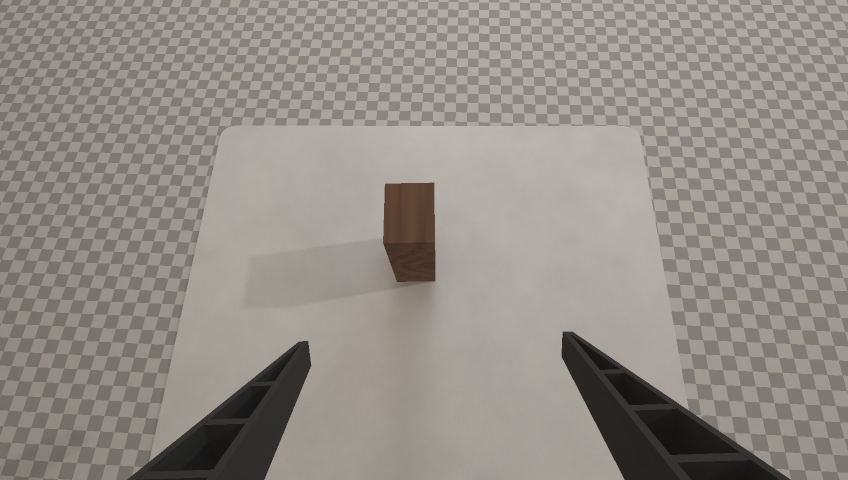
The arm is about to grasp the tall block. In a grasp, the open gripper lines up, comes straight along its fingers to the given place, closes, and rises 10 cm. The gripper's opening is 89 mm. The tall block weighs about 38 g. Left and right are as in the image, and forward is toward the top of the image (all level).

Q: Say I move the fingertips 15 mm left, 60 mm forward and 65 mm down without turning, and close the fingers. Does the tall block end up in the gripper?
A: Yes

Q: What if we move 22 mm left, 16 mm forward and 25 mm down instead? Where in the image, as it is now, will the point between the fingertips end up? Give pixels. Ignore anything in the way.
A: (383, 315)

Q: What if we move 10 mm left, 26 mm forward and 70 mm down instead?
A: (417, 312)

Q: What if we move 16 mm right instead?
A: (481, 348)

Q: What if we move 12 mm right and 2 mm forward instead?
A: (468, 343)
